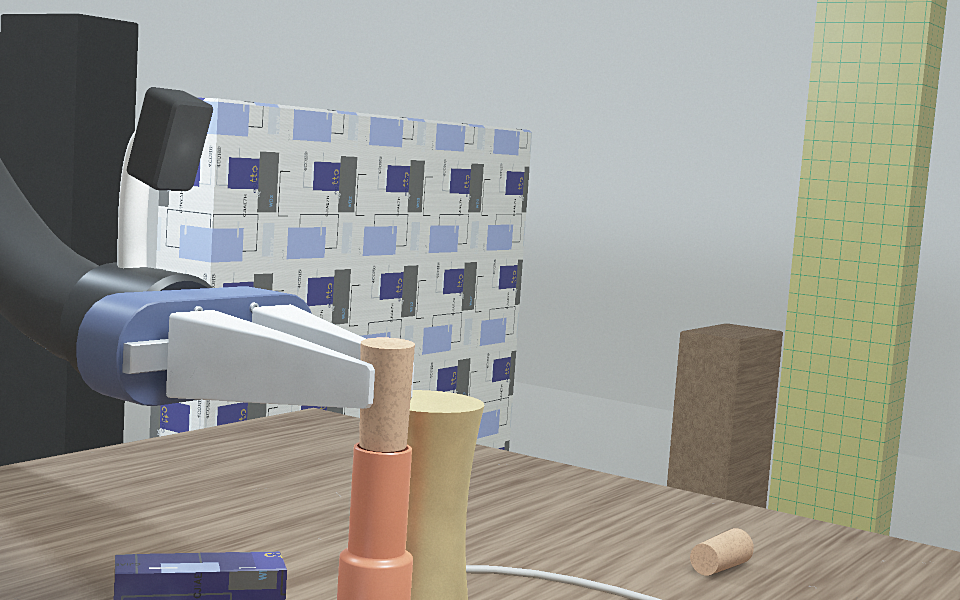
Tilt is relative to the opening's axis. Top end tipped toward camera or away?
toward
